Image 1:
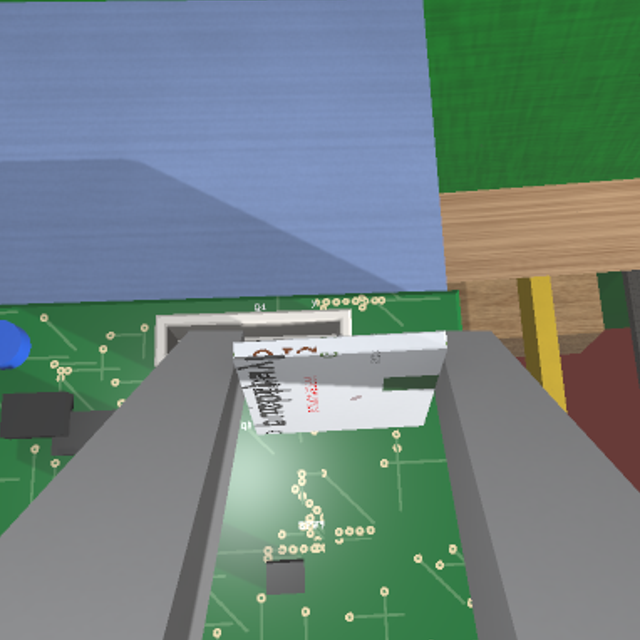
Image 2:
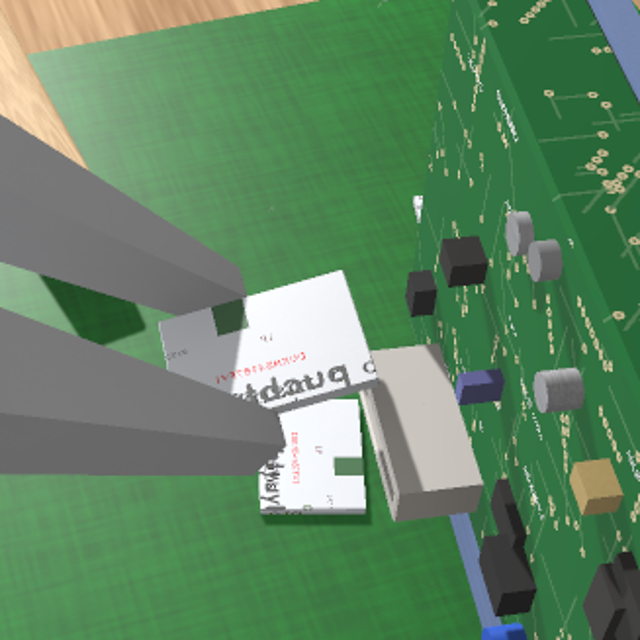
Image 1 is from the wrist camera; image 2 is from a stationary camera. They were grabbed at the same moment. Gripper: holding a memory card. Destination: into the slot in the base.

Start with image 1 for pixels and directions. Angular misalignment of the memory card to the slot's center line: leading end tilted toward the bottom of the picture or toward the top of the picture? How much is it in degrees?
down, 11.6°
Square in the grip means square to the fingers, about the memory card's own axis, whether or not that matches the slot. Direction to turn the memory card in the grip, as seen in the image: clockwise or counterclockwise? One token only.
clockwise
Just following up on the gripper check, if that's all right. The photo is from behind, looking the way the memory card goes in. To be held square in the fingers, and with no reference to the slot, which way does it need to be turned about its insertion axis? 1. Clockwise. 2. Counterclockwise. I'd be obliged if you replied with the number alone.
1
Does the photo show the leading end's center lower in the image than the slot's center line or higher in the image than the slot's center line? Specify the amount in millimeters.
lower, 13 mm
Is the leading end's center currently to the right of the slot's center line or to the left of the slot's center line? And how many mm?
right, 13 mm
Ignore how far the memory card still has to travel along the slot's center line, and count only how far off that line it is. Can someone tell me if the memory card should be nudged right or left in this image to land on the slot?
It should be nudged left.
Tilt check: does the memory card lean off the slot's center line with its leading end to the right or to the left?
right
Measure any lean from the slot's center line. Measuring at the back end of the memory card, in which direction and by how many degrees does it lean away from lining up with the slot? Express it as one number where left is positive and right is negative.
+2.7°
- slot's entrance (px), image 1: [254, 336]
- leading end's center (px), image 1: [340, 423]
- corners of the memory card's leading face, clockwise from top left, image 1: [257, 420], [421, 411], [423, 426], [257, 435]
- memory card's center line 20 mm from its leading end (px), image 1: [340, 378]
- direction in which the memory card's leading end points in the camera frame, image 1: [0.00, 0.50, 0.87]
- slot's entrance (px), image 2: [375, 435]
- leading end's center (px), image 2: [360, 325]
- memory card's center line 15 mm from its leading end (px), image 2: [271, 351]
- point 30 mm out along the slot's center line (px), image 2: [193, 457]
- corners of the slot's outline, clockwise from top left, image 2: [360, 367], [393, 492], [391, 507], [358, 382]
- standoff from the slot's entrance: 1 mm
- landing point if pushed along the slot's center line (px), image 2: [365, 325]
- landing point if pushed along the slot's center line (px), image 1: [339, 423]
